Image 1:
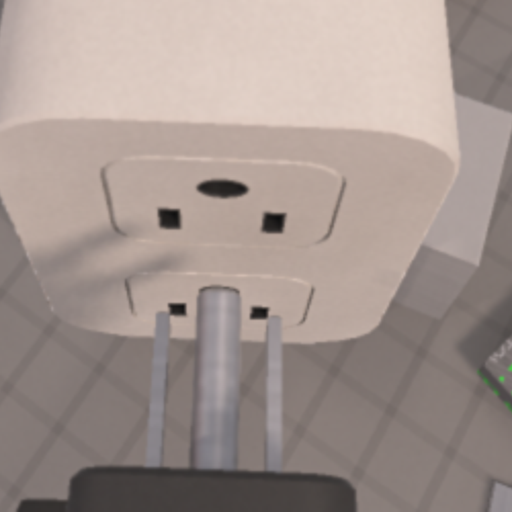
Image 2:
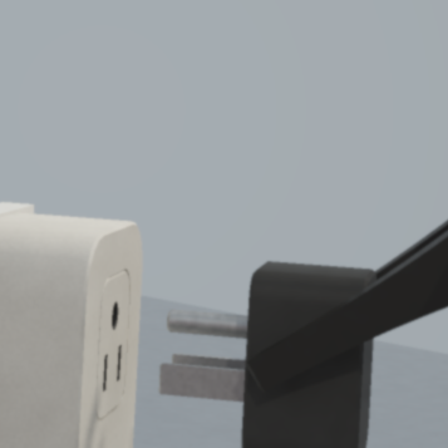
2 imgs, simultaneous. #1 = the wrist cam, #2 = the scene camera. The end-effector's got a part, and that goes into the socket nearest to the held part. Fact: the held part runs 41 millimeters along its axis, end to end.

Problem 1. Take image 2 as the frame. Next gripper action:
It's lined up and straight, so push it straight in.
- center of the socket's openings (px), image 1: (222, 206)
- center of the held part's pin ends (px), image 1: (219, 307)
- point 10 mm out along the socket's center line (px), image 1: (218, 293)
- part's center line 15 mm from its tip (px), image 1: (213, 458)
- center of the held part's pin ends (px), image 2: (167, 348)
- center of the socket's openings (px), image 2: (113, 343)
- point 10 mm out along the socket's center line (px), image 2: (160, 348)
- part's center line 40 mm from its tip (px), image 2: (360, 365)
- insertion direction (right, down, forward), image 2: [-0.97, -0.06, 0.23]
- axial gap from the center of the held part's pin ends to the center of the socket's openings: 11.5 mm
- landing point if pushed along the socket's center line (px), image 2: (113, 343)
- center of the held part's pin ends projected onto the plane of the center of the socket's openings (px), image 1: (222, 206)
